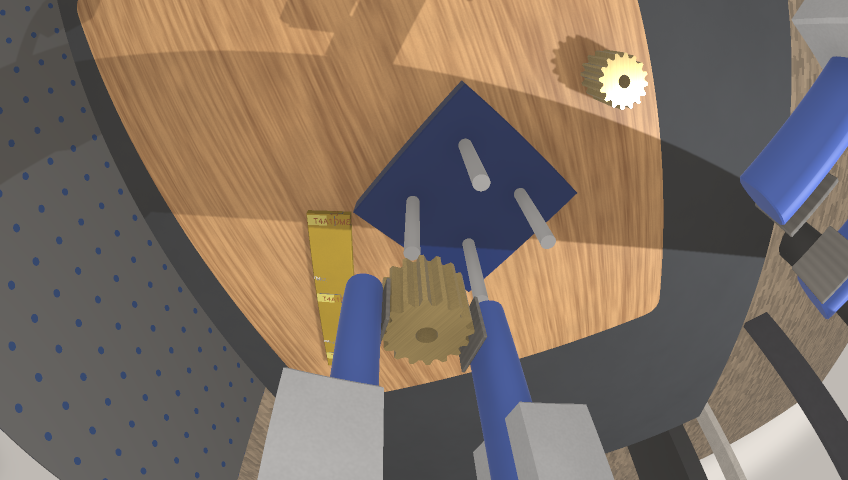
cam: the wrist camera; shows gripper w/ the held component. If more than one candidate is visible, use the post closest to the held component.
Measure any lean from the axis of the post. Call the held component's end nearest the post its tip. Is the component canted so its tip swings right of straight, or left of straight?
Left
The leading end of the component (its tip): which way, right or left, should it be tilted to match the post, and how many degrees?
Right, 2°
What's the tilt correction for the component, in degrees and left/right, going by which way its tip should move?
2° right
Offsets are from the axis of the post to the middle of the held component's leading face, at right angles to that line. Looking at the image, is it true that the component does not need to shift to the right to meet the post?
Yes
